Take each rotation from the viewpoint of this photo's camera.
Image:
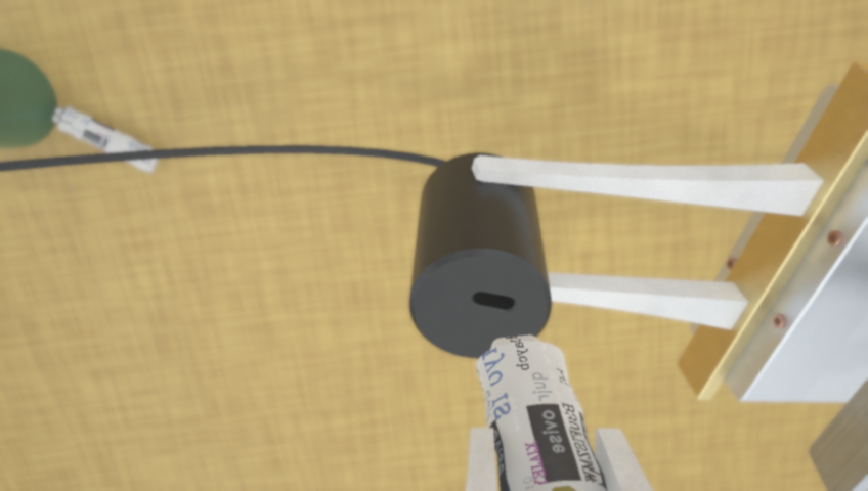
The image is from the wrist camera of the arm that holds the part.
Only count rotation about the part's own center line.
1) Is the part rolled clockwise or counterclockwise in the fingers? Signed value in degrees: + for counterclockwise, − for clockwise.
0
